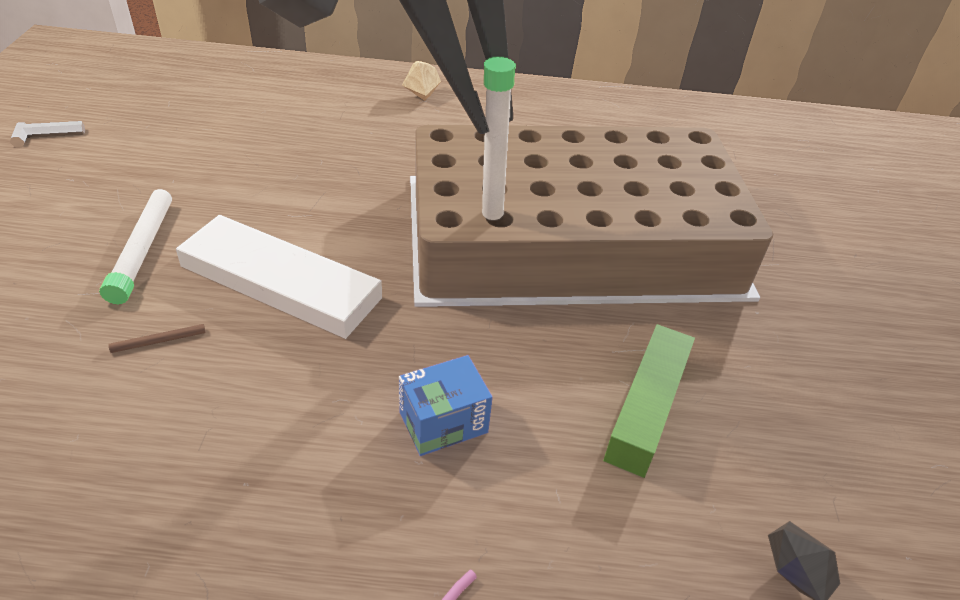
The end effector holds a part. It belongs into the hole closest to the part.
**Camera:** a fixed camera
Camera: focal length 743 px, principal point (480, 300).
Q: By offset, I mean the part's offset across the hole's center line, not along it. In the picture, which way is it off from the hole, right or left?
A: left
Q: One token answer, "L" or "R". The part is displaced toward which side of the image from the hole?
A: L
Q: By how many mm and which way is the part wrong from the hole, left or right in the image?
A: 4.3 mm left
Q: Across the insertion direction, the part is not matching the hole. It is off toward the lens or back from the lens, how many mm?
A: Back from the lens, 3.3 mm.
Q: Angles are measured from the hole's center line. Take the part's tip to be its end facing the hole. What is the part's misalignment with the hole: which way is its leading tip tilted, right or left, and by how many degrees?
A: Right, 2 degrees
